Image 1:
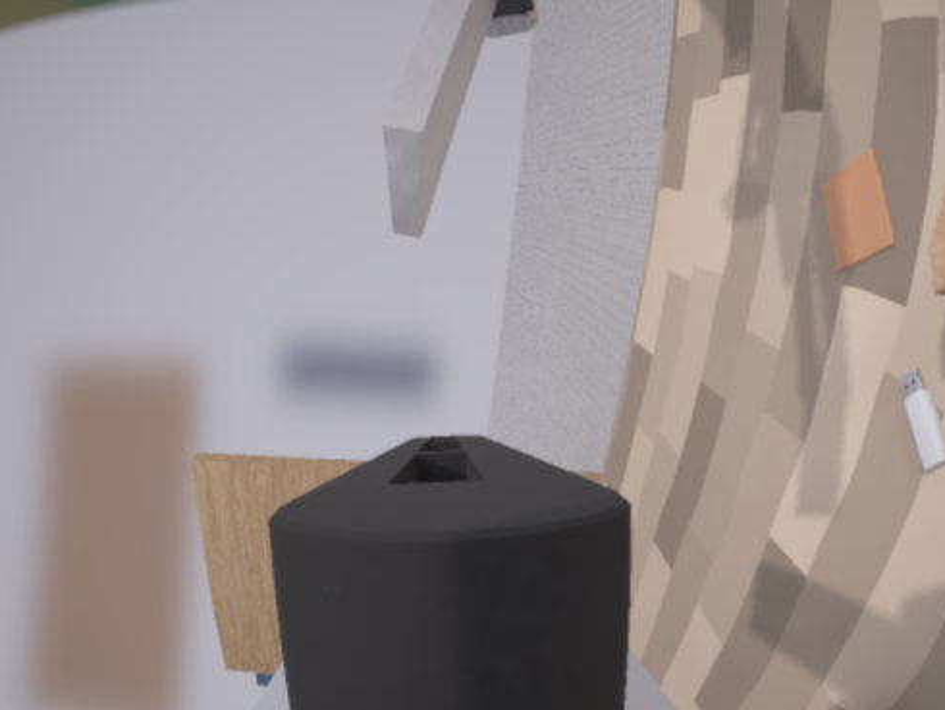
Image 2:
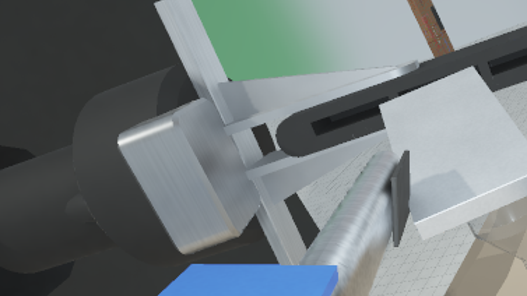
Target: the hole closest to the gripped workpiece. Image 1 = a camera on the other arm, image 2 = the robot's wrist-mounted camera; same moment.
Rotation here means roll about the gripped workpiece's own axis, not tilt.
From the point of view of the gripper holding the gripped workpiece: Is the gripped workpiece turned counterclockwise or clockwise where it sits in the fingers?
Counterclockwise
